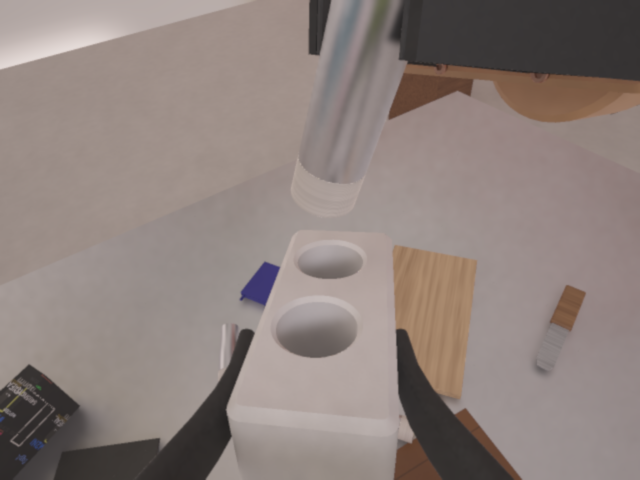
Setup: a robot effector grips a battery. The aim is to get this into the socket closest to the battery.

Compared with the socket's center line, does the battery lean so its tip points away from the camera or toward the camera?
Away
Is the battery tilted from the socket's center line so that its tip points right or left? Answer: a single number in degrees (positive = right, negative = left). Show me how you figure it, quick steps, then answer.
Tip at (322,195)
50 mm back along its center line: (368,38)
If it were straight, that would be at (318,21)
The difference has a component of 48.1 px right
At about 4.01 px/mm, that's 48.1 / 4.01 = 12.0 mm
Its back end leans asin(12.0 / 50) = 14° that way, so its tip points left
Answer: -14
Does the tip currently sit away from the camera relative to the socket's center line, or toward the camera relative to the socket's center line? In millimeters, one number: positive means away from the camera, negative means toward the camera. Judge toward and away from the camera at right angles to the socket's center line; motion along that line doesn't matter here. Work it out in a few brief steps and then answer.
Tip at (322,195), socket at (330,257)
Gap along the axis ≈ 23.3 mm
Pushed straight in, it lands at (324,257)
Its miss has a component of 0.7 px away from the camera
Scale that way ≈ 1.54 px/mm
Offset = 0.7 / 1.54 = 0.5 mm
Answer: 0.5
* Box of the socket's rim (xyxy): [297, 241, 362, 276]
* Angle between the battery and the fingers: 94°
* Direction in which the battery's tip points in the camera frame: [-0.20, 0.68, 0.70]
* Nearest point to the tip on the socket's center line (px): (329,196)
